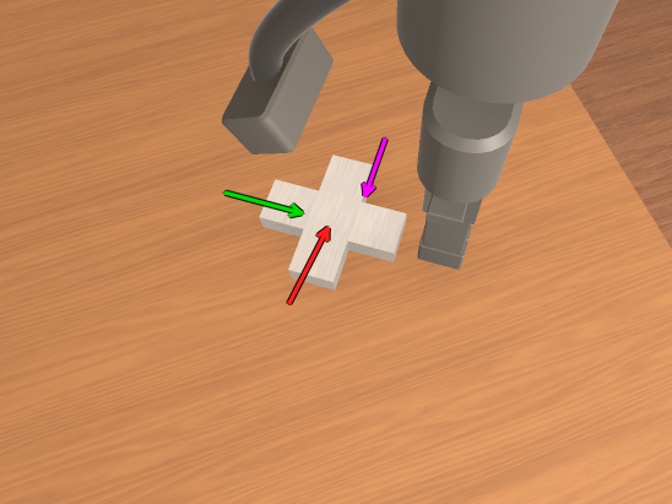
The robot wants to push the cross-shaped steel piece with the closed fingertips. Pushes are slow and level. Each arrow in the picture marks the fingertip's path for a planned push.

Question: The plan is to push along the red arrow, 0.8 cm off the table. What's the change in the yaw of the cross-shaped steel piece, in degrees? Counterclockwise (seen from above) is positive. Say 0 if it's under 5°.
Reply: 0
